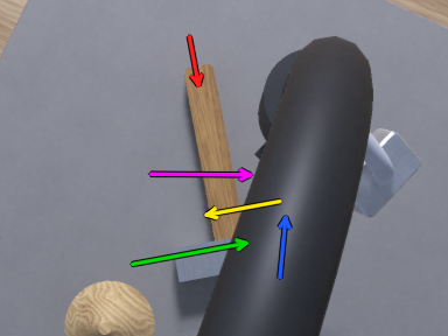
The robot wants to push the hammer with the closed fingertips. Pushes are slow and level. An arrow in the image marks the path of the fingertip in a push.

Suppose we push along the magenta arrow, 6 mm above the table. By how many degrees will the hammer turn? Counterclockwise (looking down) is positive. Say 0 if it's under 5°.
-36
